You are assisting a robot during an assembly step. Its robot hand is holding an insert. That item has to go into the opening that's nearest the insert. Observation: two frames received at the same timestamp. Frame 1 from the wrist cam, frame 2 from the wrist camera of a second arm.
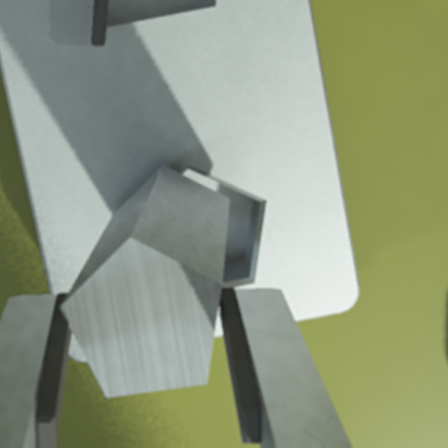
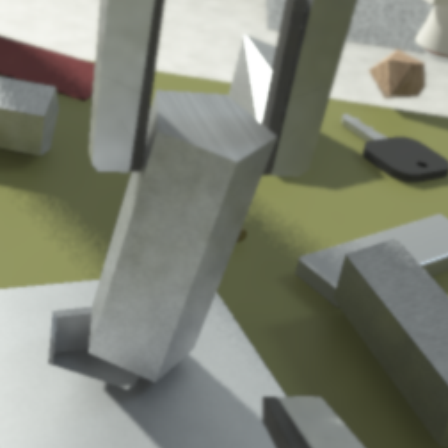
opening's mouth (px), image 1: (200, 235)
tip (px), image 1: (173, 226)
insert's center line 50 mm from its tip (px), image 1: (145, 319)
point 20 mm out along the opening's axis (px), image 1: (207, 277)
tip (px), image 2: (137, 337)
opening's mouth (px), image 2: (106, 341)
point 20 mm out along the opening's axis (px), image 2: (118, 260)
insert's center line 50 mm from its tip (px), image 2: (209, 127)
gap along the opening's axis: 0.39 cm
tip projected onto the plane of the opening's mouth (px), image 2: (134, 352)
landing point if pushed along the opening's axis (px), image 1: (173, 219)
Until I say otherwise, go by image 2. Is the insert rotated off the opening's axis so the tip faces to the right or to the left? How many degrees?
left, 7°
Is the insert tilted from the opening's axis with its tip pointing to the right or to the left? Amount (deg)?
left, 7°
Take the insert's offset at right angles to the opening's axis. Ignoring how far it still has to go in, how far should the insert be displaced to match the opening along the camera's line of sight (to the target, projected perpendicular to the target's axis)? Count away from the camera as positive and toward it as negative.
+1.9 mm
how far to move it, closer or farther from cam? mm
farther, 1.9 mm
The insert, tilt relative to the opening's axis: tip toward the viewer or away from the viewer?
away
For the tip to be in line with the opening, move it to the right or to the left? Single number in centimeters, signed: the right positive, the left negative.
-0.59
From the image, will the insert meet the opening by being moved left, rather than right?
Yes
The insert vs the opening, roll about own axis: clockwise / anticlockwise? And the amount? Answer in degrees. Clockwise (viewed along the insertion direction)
clockwise, 1°
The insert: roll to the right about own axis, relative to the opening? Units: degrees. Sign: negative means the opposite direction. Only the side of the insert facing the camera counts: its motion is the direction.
-1
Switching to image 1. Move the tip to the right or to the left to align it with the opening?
right
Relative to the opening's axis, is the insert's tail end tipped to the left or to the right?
left
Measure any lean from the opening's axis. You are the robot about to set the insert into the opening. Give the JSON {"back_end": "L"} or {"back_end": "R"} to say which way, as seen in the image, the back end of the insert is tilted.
{"back_end": "L"}
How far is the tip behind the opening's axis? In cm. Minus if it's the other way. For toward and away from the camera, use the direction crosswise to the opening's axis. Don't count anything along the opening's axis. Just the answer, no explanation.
-0.39
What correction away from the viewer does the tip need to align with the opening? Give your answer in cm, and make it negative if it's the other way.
+0.39
